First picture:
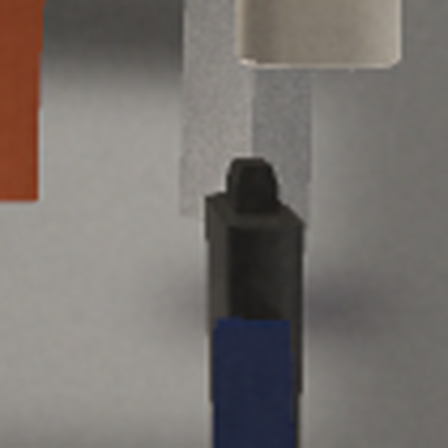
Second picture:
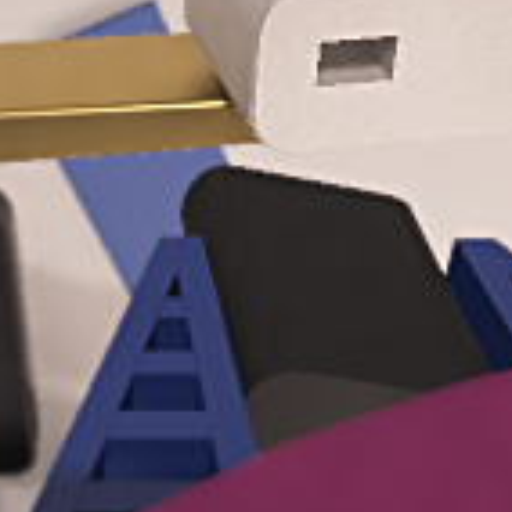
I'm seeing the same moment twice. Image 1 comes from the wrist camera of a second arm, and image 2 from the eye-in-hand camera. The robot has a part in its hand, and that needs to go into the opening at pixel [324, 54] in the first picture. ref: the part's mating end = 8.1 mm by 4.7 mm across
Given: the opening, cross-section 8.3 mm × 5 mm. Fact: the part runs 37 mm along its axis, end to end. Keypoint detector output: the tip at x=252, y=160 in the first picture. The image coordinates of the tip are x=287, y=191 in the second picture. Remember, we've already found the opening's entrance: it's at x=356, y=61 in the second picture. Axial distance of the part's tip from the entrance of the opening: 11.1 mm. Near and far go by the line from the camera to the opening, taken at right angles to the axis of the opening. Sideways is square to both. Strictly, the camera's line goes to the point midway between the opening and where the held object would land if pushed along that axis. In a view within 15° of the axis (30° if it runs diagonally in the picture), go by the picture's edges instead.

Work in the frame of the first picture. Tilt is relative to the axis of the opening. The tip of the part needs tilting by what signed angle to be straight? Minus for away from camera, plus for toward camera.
+7°
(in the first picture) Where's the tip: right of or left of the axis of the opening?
Left
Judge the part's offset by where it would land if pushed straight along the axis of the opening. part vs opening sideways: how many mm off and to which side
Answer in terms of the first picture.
8.6 mm, left
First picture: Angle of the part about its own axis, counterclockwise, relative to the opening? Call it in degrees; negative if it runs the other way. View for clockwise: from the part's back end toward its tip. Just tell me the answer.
-14
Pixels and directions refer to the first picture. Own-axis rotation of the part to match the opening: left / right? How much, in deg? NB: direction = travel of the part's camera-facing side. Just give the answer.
14 deg left
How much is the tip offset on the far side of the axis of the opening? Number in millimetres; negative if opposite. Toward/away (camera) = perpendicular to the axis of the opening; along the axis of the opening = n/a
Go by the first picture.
-9.8
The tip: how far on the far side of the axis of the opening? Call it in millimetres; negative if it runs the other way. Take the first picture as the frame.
-9.8
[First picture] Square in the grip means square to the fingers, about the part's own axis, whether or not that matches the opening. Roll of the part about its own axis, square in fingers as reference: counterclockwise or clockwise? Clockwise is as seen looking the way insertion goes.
Clockwise
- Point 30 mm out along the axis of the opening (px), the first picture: x=323, y=281
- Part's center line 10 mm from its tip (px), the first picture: x=251, y=243
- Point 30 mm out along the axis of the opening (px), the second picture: x=479, y=200
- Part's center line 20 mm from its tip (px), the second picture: x=330, y=304
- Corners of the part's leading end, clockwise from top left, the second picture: x=264, y=170, x=321, y=181, x=309, y=211, x=253, y=201
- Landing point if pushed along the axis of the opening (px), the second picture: x=256, y=142
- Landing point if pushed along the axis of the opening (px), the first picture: x=251, y=67
